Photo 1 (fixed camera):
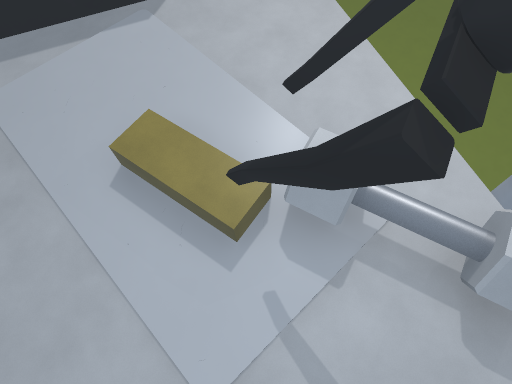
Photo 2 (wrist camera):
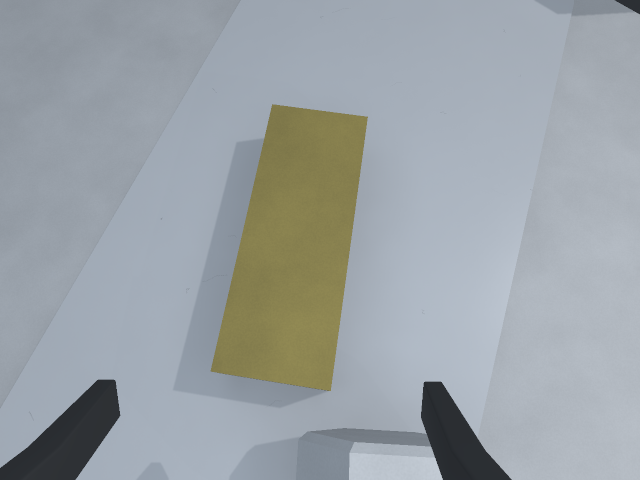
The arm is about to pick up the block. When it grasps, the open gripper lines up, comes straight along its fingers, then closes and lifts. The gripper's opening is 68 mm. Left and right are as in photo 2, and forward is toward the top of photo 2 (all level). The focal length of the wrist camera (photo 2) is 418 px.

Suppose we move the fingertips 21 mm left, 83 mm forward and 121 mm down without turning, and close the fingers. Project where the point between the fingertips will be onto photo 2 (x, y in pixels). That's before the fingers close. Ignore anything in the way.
[261, 237]

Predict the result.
A finger hits the block on the way in.

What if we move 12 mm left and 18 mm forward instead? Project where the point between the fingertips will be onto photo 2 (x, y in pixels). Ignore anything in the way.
[222, 317]

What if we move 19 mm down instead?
[277, 398]
